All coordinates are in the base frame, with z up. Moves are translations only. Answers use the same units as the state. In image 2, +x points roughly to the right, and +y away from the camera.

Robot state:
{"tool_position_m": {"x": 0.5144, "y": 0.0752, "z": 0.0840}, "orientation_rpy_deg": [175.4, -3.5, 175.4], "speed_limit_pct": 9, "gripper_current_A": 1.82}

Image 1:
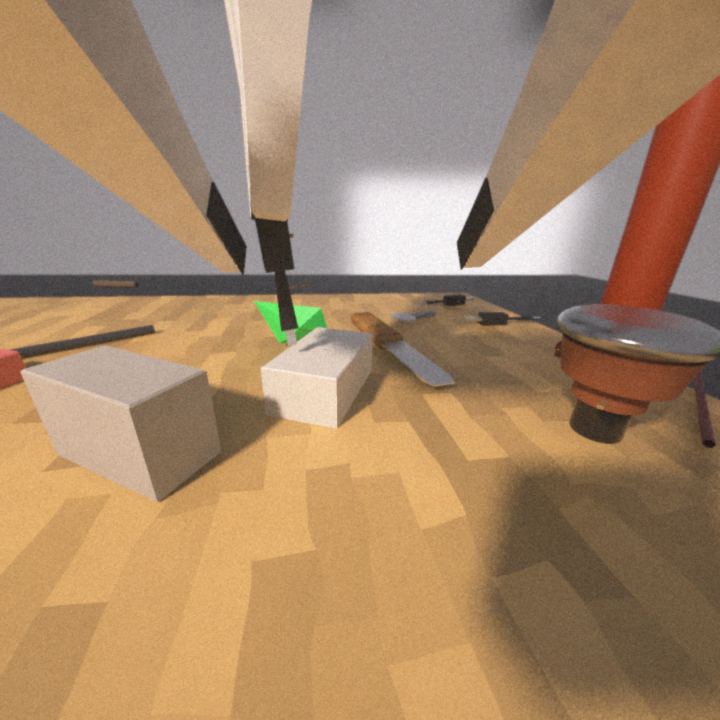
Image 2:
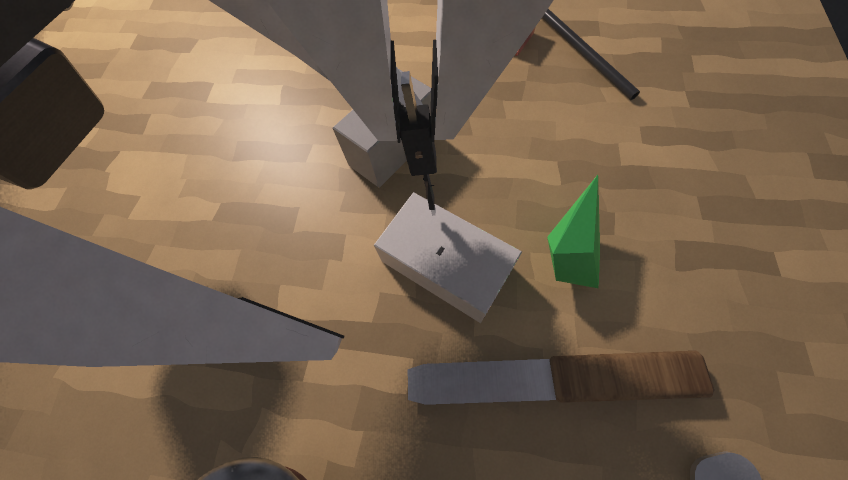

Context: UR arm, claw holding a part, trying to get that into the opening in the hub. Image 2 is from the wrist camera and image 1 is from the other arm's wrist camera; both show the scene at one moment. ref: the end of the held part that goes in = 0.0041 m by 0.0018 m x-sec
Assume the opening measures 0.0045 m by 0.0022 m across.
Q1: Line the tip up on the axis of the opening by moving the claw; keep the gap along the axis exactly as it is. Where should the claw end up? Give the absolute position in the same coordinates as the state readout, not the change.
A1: {"x": 0.5153, "y": 0.0567, "z": 0.0840}

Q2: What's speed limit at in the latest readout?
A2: 9%
